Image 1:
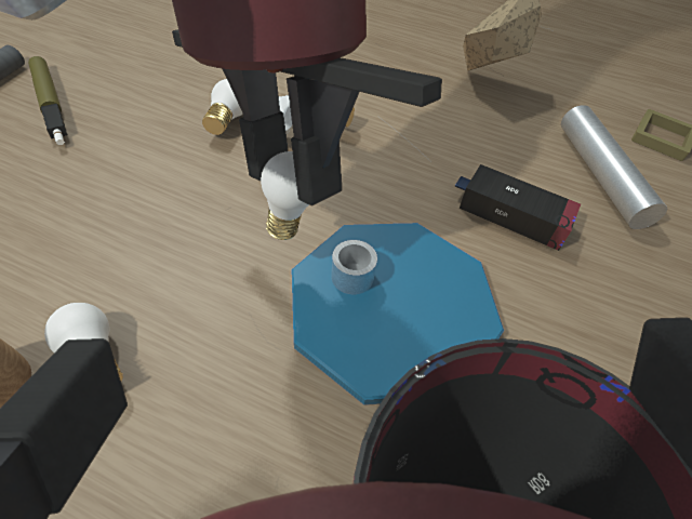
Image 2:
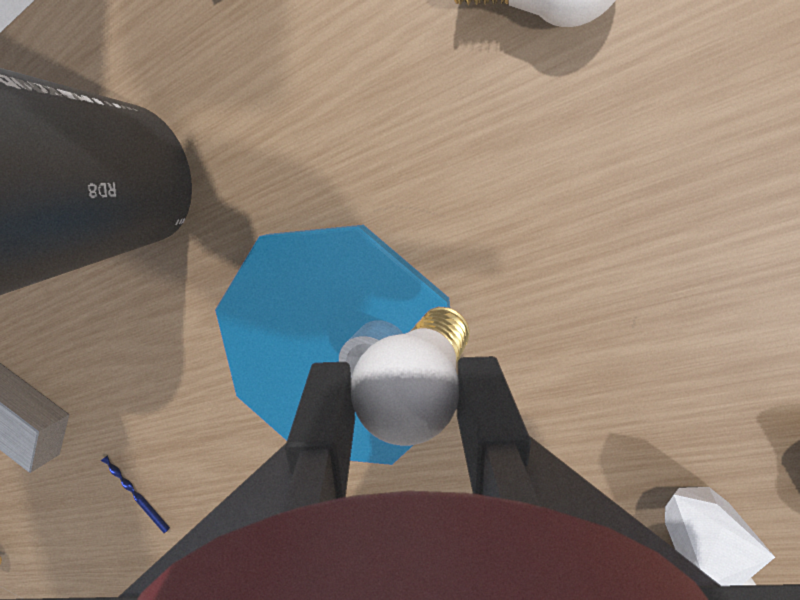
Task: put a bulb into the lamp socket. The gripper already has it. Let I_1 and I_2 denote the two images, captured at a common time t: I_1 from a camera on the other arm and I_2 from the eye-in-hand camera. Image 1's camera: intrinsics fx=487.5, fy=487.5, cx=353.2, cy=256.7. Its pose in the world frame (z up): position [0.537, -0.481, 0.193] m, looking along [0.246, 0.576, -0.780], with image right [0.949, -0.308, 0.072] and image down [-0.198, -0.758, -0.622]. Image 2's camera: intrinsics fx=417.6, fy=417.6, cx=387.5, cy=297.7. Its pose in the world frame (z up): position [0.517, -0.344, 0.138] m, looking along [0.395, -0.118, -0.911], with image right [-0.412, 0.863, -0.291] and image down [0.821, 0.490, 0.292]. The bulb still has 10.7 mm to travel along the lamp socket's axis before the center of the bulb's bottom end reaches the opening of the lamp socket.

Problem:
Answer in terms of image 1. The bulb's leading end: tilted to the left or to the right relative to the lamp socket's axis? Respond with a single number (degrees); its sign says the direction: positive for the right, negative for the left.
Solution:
-10

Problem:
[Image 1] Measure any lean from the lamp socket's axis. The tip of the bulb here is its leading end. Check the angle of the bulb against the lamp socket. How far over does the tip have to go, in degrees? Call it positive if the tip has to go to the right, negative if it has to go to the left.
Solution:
+10°

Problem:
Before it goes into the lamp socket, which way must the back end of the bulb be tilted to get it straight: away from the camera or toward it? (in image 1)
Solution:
The back end must be tilted 2° away from the camera.

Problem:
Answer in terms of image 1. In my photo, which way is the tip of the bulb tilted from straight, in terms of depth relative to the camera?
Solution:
Away from the camera

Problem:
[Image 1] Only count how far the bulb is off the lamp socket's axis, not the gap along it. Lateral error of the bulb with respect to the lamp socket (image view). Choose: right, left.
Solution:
Left

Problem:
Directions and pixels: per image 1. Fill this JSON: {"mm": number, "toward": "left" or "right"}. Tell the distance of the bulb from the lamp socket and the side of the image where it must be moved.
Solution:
{"mm": 32.4, "toward": "right"}

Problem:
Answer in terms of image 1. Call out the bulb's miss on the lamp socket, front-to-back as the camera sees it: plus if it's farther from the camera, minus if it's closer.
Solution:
+6.4 mm

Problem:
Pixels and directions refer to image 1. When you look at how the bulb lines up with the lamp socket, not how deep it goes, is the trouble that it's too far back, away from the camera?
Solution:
Yes
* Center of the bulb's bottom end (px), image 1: (281, 228)
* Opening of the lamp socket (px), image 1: (354, 257)
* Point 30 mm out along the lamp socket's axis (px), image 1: (360, 210)
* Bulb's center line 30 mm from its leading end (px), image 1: (291, 179)
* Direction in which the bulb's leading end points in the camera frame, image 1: [-0.24, 0.58, 0.78]
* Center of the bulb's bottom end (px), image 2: (445, 329)
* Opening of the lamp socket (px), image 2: (367, 365)
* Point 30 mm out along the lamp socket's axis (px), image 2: (328, 415)
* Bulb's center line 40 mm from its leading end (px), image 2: (382, 420)
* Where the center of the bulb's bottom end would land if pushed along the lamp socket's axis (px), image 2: (451, 316)
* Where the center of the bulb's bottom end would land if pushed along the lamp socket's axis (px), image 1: (282, 244)

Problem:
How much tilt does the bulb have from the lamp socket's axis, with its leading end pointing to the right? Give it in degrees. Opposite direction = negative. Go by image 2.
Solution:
8

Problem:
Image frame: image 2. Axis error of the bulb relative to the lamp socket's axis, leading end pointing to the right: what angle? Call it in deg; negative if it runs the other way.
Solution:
8

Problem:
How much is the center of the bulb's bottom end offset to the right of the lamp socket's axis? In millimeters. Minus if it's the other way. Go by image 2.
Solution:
26.4
